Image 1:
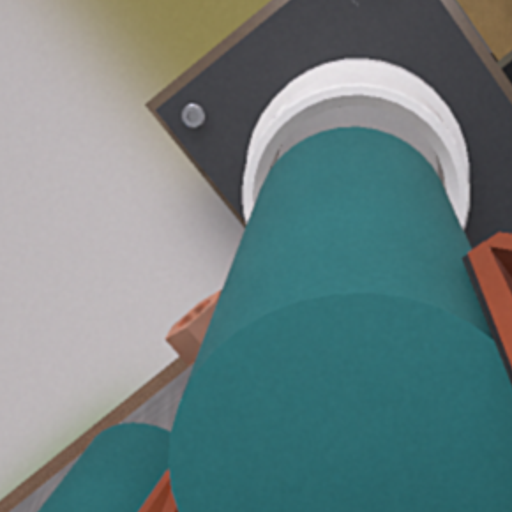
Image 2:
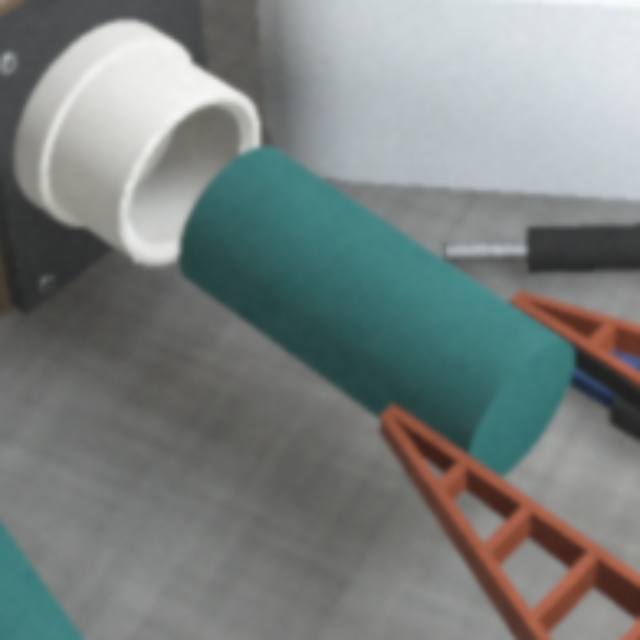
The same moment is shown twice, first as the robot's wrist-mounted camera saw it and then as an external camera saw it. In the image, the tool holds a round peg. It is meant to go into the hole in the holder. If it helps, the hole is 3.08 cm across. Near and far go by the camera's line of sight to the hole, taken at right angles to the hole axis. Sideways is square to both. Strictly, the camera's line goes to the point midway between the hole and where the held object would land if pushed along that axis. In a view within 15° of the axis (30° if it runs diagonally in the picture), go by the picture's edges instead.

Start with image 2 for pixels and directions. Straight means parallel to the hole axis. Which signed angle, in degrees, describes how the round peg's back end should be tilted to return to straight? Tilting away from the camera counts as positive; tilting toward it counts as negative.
-2°
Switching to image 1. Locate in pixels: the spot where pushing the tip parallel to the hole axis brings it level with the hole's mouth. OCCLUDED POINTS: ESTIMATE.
(353, 206)
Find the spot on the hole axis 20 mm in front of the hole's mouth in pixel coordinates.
(354, 230)
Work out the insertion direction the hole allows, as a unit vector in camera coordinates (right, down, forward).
[0.03, -0.33, 0.94]
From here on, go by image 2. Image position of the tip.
(234, 215)
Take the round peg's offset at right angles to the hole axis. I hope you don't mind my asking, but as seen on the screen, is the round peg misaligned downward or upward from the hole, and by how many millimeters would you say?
Downward, 1.2 mm
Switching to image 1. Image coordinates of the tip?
(352, 225)
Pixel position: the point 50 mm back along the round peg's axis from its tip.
(355, 361)
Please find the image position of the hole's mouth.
(355, 200)
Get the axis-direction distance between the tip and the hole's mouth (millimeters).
12.4 mm
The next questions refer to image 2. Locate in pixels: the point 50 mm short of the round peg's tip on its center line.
(432, 352)
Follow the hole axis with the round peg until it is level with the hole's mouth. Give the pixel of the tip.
(189, 185)
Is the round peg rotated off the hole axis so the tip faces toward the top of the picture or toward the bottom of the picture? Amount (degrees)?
Up, 1°
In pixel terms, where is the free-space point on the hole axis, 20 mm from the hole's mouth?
(266, 228)
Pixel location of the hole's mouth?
(192, 180)
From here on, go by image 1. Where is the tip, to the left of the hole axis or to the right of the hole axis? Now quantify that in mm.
Left, 0.4 mm
